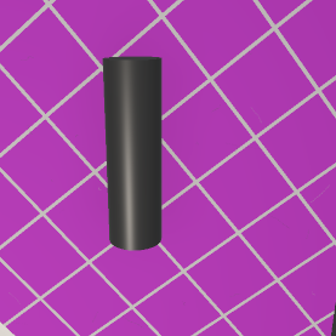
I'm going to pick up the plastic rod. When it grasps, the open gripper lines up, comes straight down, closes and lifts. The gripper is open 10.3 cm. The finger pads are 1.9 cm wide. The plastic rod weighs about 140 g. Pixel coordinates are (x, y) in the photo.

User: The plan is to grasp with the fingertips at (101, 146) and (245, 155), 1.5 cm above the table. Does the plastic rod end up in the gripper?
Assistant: Yes.
